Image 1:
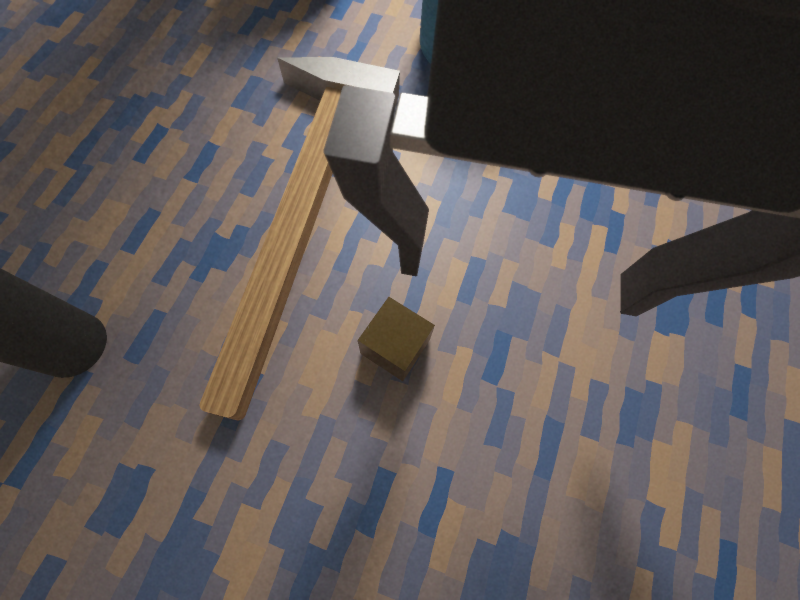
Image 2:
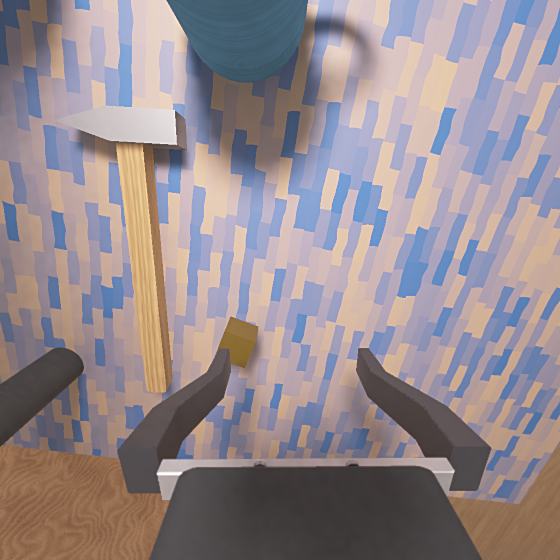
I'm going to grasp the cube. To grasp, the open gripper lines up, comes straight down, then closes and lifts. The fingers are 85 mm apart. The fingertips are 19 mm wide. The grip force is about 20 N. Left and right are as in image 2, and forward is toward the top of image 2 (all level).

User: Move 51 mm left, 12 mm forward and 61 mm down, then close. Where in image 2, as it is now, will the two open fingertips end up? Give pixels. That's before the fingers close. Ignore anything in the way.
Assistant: [184, 307] and [280, 307]

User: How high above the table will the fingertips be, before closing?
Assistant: 13 mm

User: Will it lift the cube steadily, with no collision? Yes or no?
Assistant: No

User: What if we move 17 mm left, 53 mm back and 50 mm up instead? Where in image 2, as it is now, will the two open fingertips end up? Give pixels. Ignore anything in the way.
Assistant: [187, 498] and [342, 497]

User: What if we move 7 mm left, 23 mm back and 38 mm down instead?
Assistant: [232, 356] and [333, 356]
